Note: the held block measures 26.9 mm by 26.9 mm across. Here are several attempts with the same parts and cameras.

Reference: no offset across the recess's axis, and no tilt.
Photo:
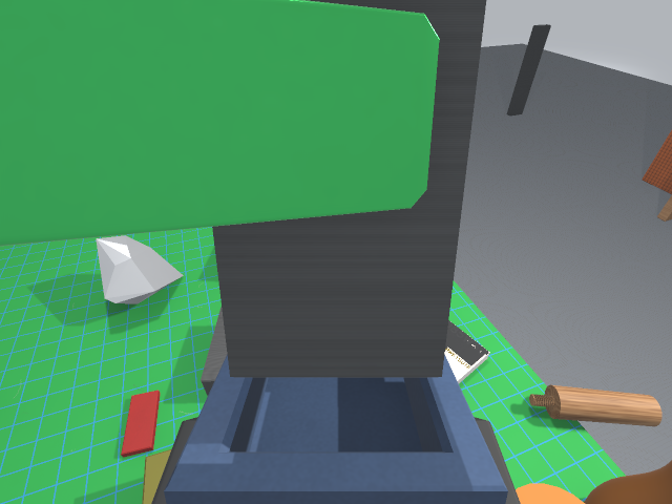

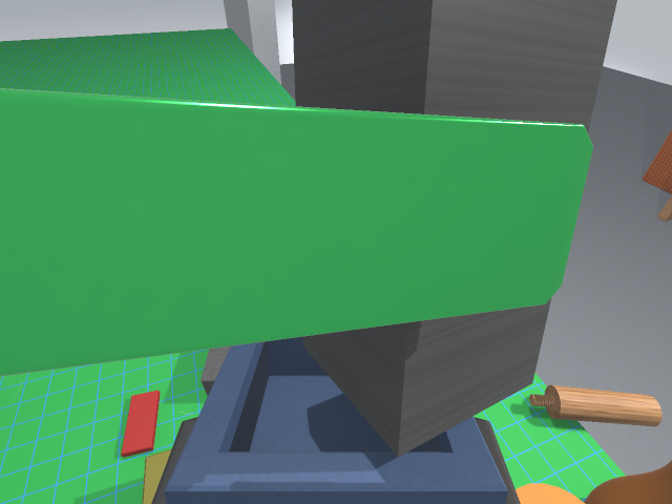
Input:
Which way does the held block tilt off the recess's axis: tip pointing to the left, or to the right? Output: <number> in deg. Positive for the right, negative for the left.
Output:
0
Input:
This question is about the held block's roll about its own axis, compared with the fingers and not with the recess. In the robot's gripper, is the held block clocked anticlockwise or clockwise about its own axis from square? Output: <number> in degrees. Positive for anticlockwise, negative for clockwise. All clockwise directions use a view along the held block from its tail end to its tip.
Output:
30
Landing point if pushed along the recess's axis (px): (408, 374)
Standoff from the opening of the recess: 1.4 mm
